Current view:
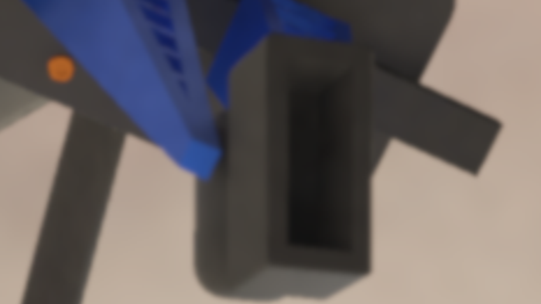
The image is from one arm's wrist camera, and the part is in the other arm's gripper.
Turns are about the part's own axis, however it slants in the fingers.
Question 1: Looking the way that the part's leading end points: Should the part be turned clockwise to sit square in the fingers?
no
